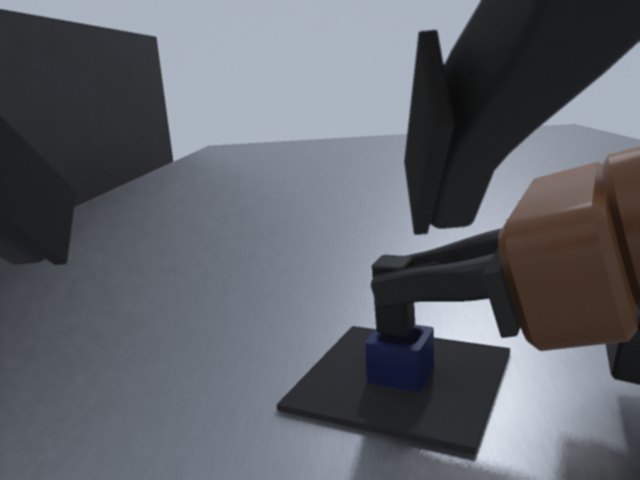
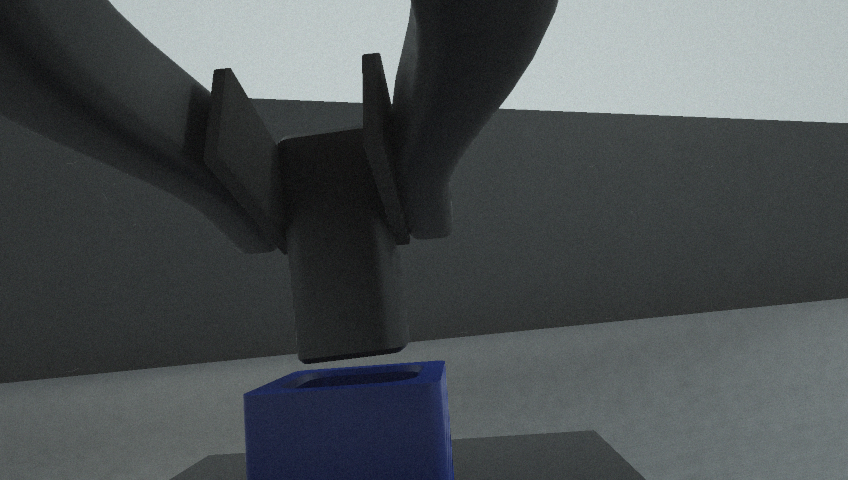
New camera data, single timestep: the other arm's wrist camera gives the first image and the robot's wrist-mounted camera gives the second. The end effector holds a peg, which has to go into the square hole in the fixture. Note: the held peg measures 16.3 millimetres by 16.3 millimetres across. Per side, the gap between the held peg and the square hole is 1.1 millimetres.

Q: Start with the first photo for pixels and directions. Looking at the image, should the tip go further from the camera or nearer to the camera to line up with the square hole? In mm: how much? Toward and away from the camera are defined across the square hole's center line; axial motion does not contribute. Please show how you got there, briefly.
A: The first photo: tip at [396, 328], square hole at [399, 334]
The second photo: tip at [358, 354], square hole at [356, 375]
Let g be the gap along the axis, d the offset away from the first photo's camera, and s the offset to the right in the first photo
s ≈ -1.8 mm
In the first photo it looks 3.0 mm out along the axis: 0.9 g + 0.43 d = 3.0
In the second photo it looks 0.4 mm across the axis (right is positive): 0.99 d + 0.15 s = 0.4
Solving: g = 3.0 mm, d = 0.7 mm
=> nearer, 0.7 mm

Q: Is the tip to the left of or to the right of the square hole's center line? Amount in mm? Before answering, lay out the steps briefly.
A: Tip at [396, 328], square hole at [399, 334]
Gap along the axis ≈ 3.0 mm
Pushed straight in, it lands at [396, 334]
Its miss has a component of 3.7 px to the left
Scale that way ≈ 2.08 px/mm
Offset = 3.7 / 2.08 = 1.8 mm
=> left, 1.8 mm

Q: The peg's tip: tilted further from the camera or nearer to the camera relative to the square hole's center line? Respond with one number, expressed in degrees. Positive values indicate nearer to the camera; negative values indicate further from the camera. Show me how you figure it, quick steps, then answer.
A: If it were straight, the peg would be seen about 65° from end-on
It's seen about 63° from end-on
Its top leans 65 - 63 = 2° nearer to the camera, so its tip points further from the camera
=> -2

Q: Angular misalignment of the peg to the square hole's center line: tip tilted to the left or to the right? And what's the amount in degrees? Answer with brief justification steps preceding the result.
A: Tip at [396, 328]
30 mm back along its center line: [392, 271]
If it were straight, that would be at [394, 270]
The difference has a component of 1.6 px to the left
At about 2.14 px/mm, that's 1.6 / 2.14 = 0.7 mm
Its top leans asin(0.7 / 30) = 1° that way, so its tip points to the right
=> right, 1 deg
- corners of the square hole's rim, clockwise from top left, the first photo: [388, 324], [423, 329], [412, 345], [375, 340]
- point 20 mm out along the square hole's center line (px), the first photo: [398, 296]
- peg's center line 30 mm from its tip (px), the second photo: [338, 173]
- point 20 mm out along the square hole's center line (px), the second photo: [349, 248]
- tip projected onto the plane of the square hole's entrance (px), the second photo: [359, 373]
